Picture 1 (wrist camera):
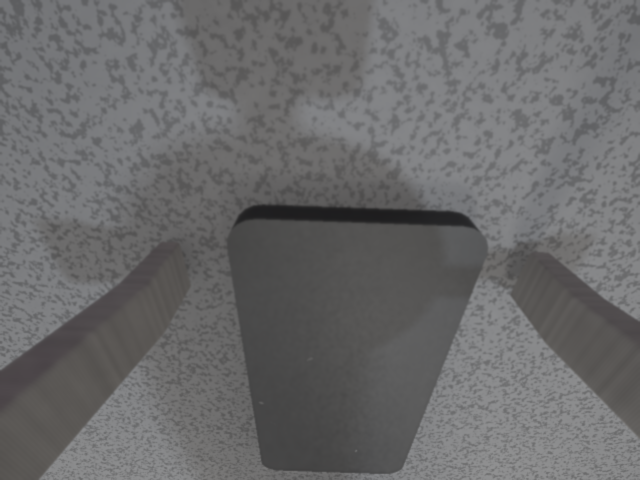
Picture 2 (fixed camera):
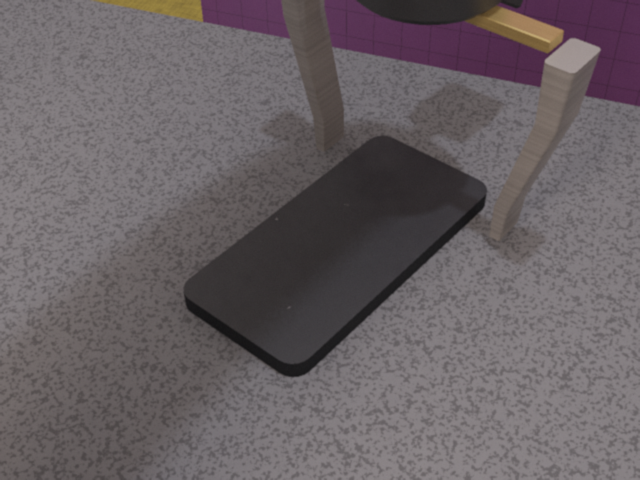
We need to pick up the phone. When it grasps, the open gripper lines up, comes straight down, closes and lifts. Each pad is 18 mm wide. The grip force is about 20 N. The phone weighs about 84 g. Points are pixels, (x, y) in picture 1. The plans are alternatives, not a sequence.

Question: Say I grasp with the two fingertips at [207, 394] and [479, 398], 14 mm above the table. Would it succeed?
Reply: No

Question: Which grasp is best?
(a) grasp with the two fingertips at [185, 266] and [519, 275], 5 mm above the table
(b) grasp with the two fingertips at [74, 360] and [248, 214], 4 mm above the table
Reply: (a)

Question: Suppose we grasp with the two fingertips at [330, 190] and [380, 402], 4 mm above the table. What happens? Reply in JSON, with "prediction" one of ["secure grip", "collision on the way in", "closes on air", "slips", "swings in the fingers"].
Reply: {"prediction": "collision on the way in"}

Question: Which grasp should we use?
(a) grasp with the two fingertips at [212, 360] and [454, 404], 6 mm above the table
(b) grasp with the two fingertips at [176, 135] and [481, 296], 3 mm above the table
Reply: (a)

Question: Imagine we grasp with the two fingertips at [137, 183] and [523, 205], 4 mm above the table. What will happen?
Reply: A finger catches its edge, and pushes it aside.

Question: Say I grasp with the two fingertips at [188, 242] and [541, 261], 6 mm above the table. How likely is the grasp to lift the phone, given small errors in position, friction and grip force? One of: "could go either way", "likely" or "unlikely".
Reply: likely
